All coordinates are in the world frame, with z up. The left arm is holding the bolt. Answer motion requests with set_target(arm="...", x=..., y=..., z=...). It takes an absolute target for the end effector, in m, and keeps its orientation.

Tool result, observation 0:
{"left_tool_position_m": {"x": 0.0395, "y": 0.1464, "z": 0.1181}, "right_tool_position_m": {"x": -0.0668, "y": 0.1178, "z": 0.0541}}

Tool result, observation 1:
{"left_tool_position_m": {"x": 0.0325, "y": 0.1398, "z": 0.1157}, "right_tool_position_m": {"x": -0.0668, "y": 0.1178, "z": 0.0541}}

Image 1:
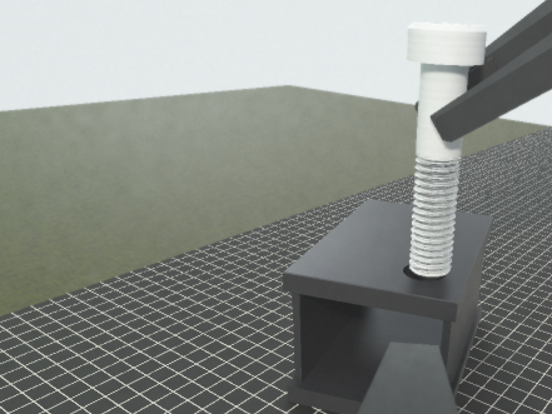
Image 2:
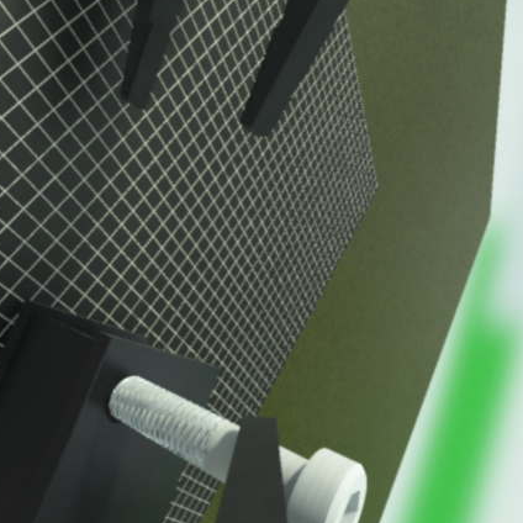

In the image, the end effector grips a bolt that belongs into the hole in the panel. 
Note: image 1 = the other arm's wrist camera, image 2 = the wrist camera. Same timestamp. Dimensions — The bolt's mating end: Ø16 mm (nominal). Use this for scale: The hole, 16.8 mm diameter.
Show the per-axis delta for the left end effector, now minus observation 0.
{"x": -0.0070, "y": -0.0066, "z": -0.0024}
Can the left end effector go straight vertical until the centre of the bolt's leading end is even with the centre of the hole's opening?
set_target(arm="left", x=0.0325, y=0.1398, z=0.1132)
